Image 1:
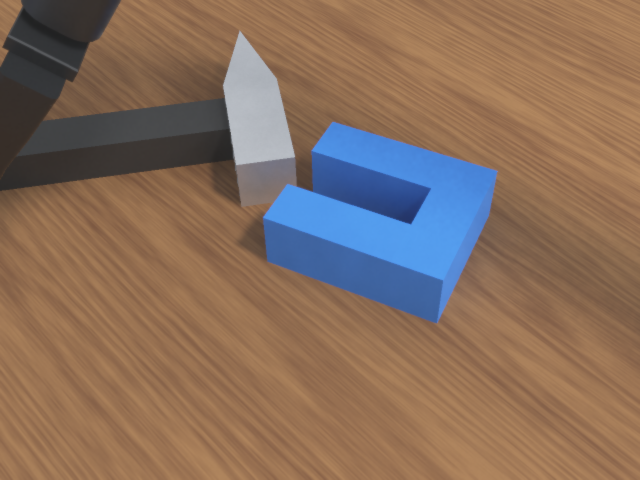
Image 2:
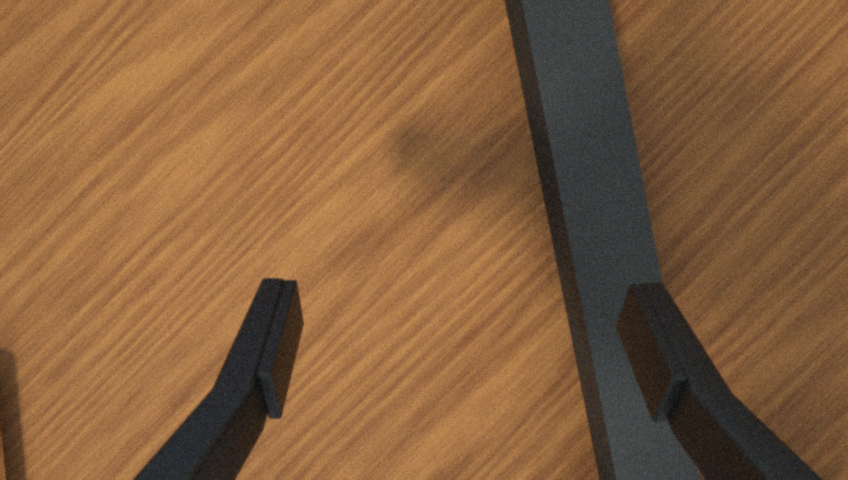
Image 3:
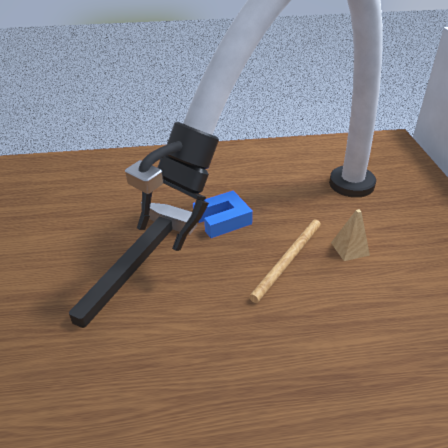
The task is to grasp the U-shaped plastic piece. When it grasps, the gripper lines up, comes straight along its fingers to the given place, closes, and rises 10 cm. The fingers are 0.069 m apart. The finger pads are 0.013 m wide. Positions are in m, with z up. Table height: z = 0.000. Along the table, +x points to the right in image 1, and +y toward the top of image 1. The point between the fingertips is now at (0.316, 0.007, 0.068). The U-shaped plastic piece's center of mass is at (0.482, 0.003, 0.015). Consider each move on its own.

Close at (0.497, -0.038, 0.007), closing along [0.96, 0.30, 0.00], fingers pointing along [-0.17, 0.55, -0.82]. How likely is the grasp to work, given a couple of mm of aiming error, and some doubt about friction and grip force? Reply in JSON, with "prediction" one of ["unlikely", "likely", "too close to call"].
{"prediction": "unlikely"}

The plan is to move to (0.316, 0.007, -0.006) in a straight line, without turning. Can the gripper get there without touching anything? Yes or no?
No

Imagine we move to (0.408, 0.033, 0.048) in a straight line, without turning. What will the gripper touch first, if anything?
Nothing
